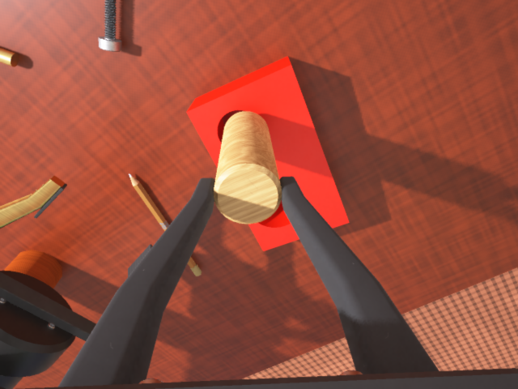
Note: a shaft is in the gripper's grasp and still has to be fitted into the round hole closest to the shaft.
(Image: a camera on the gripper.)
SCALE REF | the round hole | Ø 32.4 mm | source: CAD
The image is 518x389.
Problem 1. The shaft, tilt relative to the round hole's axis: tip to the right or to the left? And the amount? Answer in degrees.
left, 3°
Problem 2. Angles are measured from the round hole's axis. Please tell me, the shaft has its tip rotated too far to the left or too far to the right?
Too far to the left.
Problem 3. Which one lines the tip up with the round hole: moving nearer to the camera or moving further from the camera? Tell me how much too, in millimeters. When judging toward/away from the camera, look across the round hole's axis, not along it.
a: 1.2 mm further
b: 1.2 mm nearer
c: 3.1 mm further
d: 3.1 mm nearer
c
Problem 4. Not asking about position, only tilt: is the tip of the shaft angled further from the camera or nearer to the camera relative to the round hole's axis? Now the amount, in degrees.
further, 3°
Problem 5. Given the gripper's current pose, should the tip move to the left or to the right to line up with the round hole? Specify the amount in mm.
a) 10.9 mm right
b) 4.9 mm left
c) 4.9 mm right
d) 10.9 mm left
b
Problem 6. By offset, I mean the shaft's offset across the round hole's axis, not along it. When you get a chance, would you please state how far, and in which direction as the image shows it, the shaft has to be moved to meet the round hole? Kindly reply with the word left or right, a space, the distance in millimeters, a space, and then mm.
left 4.9 mm
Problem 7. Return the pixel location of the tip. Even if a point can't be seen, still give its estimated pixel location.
(246,132)
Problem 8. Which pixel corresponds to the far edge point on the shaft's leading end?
(243,151)
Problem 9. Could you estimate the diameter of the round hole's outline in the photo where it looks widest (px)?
45 px
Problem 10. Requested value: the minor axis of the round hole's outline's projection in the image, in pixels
42 px
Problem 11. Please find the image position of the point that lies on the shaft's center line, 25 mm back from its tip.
(246,144)
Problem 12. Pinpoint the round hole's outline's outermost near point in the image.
(242,110)
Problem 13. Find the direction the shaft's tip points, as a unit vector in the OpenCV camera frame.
[-0.04, -0.47, 0.88]
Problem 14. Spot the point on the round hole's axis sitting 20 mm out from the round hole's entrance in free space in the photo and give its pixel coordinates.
(237,142)
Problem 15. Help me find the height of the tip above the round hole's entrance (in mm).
7.6 mm
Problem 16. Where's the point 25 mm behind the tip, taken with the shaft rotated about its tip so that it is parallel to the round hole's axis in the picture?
(244,146)
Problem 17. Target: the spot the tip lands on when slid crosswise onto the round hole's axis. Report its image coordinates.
(238,135)
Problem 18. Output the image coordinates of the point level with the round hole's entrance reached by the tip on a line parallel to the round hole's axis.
(246,129)
